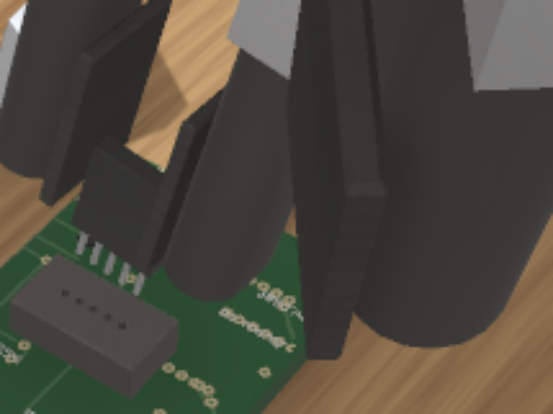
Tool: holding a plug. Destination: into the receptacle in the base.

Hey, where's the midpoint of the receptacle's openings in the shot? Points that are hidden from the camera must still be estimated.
(93, 308)

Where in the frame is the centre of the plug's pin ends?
(107, 272)

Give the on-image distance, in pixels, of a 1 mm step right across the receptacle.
7.0

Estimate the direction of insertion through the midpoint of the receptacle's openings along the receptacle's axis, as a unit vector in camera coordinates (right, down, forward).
[-0.01, 0.70, 0.71]

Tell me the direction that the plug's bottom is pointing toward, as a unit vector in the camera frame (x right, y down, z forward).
[-0.21, 0.67, 0.71]

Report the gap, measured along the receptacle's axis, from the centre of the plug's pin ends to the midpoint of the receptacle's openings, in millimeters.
6.7 mm

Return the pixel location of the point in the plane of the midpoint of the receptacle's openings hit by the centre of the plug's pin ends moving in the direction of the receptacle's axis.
(106, 303)

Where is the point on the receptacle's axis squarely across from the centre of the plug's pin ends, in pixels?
(94, 277)

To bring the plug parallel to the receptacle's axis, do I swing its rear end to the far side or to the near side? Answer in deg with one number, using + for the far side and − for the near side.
+1

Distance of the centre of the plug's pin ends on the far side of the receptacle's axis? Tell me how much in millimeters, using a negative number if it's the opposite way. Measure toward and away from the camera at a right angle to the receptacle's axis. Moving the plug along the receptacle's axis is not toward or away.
+1.0

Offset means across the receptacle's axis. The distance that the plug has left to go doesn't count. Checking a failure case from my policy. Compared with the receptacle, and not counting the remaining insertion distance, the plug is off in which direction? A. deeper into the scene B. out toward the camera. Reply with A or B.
A

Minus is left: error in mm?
1.9 mm

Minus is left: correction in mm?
-1.9 mm

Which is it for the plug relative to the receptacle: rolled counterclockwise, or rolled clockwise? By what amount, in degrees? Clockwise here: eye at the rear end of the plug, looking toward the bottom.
0 degrees
